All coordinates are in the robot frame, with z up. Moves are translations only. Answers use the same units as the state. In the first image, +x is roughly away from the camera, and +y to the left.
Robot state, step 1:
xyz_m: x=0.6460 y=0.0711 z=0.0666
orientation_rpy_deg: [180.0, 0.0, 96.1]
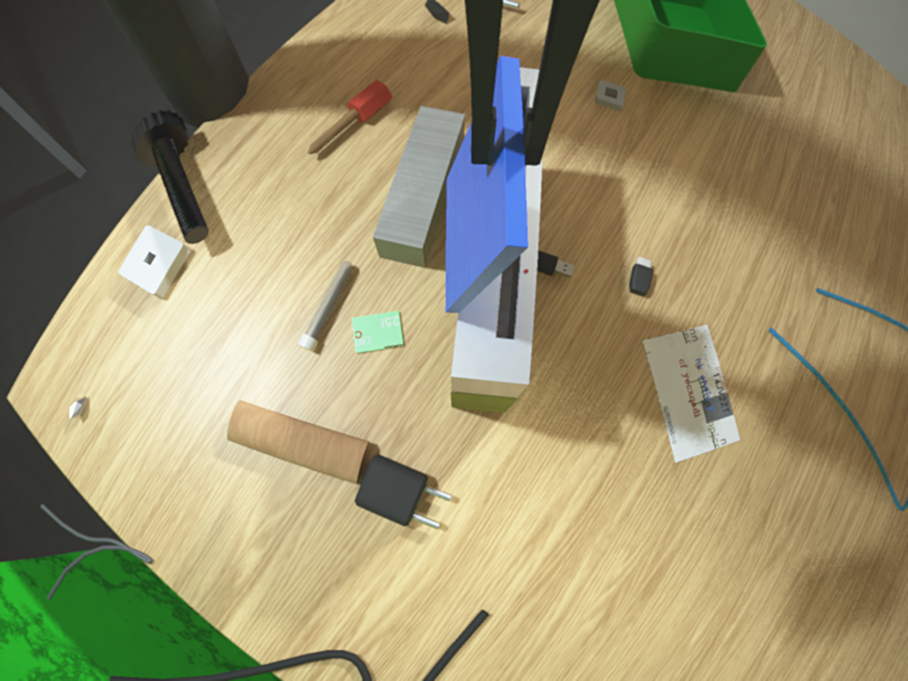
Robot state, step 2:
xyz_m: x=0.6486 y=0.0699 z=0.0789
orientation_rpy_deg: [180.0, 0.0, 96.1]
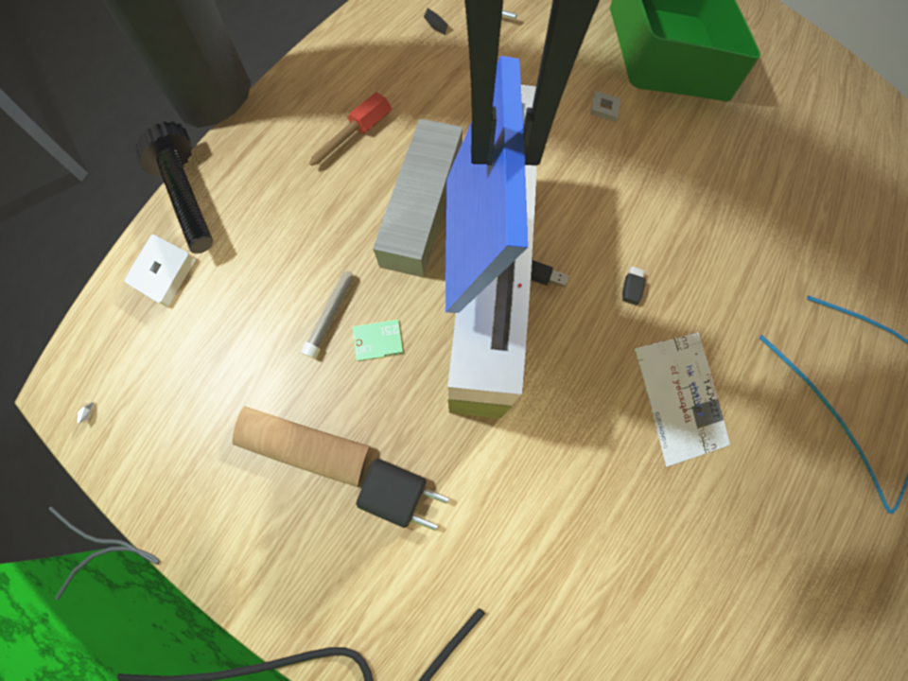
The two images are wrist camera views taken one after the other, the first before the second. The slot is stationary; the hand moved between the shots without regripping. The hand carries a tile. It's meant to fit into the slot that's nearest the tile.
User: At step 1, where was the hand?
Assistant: x=0.6460 y=0.0711 z=0.0666
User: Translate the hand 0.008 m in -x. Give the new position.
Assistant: x=0.6406 y=0.0699 z=0.0789
